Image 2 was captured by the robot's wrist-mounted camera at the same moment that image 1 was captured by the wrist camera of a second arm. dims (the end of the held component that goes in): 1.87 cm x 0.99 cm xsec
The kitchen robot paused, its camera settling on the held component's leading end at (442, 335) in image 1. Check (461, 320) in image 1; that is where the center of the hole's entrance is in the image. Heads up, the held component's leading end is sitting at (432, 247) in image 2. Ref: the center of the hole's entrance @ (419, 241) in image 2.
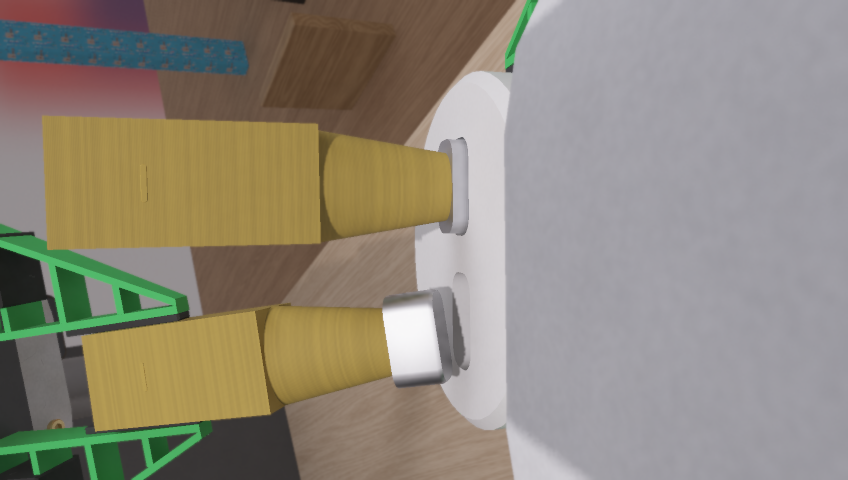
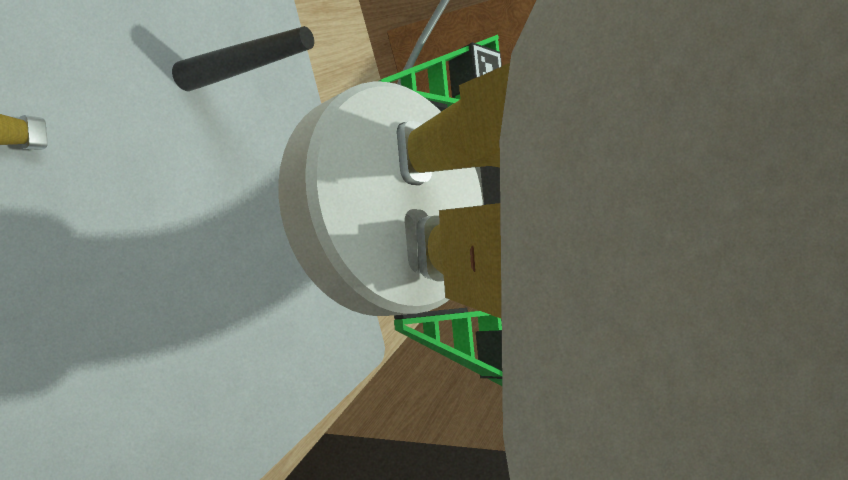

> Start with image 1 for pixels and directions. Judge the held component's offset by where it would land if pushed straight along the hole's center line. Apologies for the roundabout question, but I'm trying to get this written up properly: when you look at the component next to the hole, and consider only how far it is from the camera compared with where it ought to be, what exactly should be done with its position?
Move it farther from the camera
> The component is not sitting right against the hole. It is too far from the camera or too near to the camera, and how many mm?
Too near to the camera, by 0.7 mm.
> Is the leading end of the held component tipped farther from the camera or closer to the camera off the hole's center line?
Closer
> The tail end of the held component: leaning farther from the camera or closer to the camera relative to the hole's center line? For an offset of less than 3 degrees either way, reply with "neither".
Farther
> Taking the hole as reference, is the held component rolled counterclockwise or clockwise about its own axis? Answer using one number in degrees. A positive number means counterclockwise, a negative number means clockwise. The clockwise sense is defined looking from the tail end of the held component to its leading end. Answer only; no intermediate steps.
3.5
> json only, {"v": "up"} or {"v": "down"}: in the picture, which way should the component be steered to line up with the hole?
{"v": "up"}
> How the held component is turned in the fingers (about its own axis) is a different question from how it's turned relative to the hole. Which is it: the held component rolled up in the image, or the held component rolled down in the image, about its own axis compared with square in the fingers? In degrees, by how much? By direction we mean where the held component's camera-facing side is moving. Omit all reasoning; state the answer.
Up, 3.5 degrees
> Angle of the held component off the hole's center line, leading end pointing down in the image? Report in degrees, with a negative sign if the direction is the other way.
-3.4
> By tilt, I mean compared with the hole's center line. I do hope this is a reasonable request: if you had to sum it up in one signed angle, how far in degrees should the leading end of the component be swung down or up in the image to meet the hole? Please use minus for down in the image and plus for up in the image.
-3.4°
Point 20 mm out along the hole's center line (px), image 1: (363, 326)
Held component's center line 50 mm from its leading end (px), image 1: (223, 362)
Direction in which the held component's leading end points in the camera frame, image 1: [0.96, -0.15, -0.24]
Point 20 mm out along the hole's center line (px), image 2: (468, 230)
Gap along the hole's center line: 4.3 mm
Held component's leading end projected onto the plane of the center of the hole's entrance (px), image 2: (422, 249)
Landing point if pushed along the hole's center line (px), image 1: (463, 333)
